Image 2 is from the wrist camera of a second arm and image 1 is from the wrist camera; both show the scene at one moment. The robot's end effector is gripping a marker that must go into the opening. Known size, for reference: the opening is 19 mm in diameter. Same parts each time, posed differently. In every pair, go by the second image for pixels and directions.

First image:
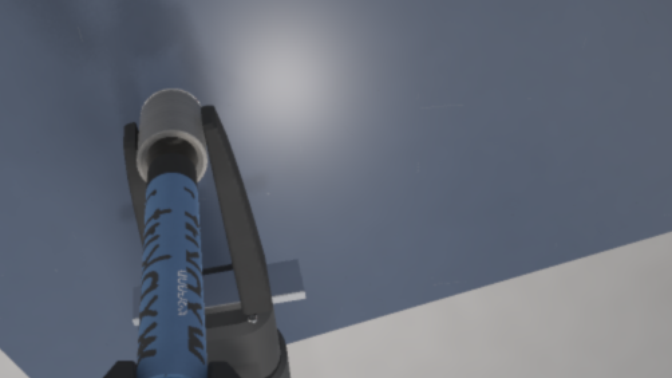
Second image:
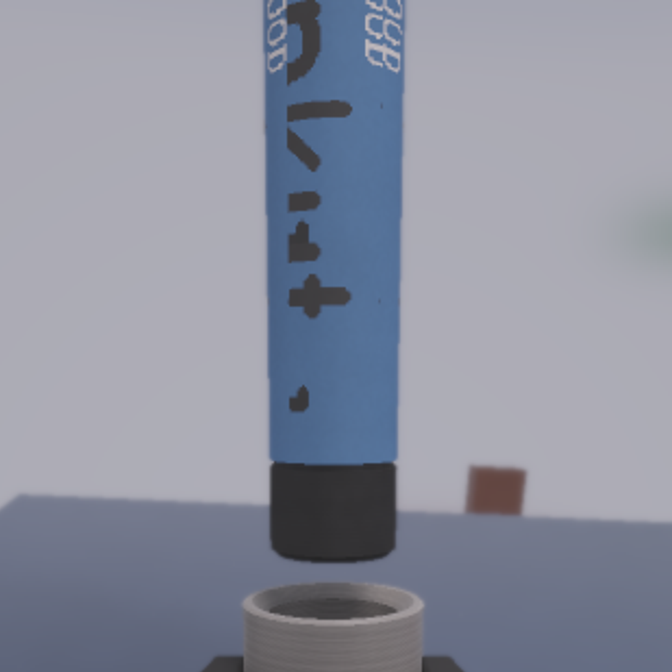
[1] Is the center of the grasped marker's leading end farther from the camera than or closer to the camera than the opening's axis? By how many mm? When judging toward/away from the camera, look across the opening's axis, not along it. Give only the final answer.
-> 0.0 mm
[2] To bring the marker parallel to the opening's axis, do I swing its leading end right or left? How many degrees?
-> 0.0°
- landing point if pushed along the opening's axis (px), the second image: (333, 599)

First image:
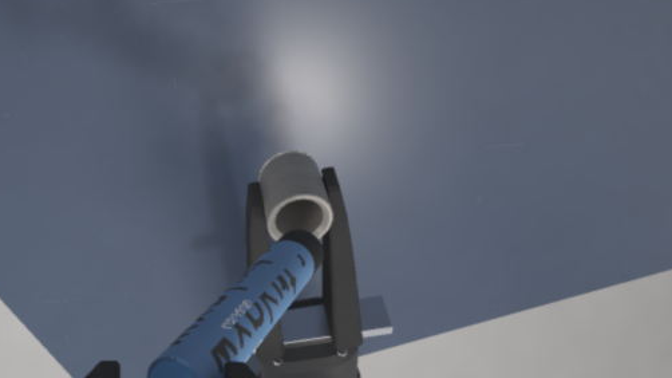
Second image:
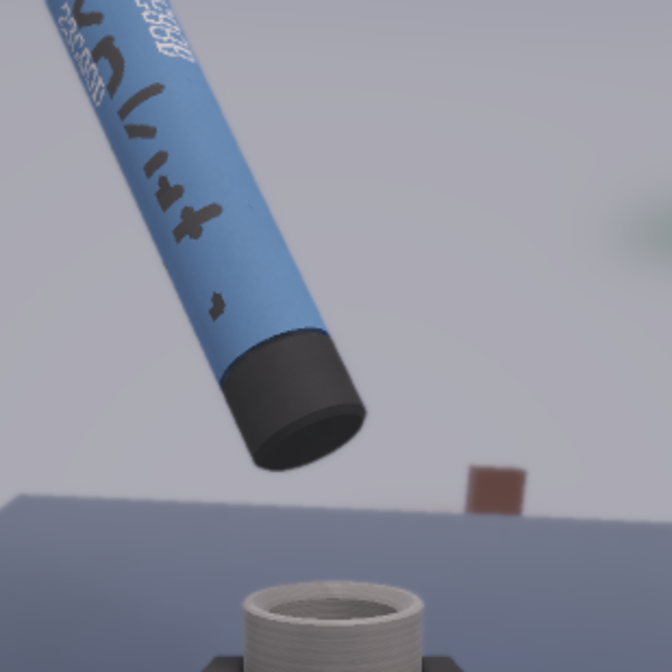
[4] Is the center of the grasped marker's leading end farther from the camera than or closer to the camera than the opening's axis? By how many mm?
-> 3.9 mm farther
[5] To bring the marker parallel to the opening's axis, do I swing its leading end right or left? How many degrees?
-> 24.0° left
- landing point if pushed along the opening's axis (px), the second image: (313, 593)

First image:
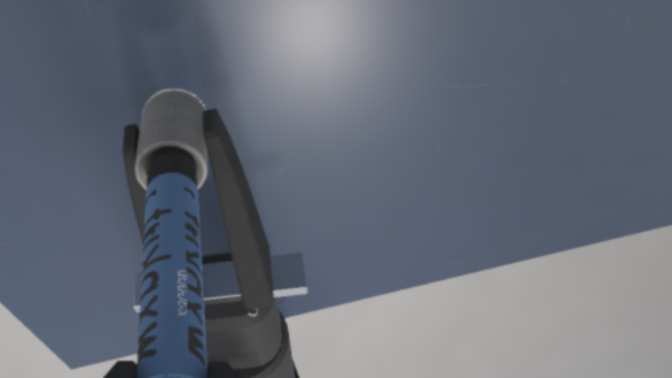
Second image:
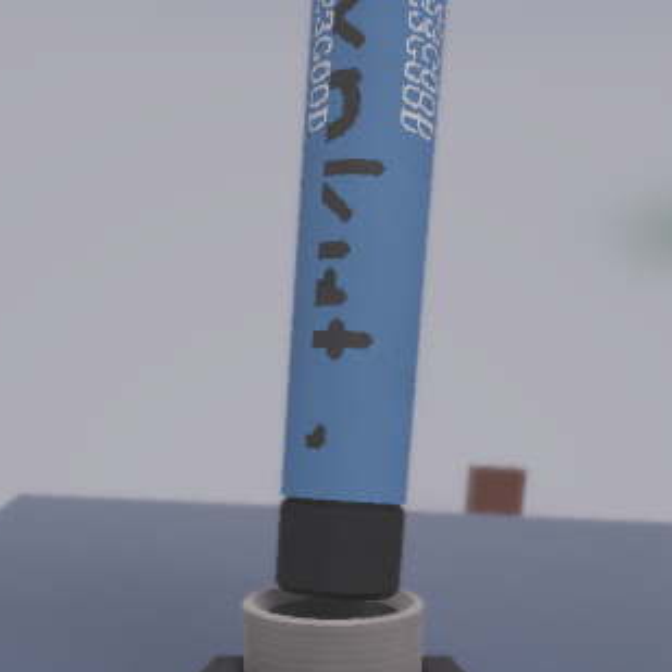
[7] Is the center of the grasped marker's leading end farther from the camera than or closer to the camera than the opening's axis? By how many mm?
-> 0.1 mm farther
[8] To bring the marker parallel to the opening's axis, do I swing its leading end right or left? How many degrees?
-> 3.9° right
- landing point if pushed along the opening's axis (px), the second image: (336, 599)
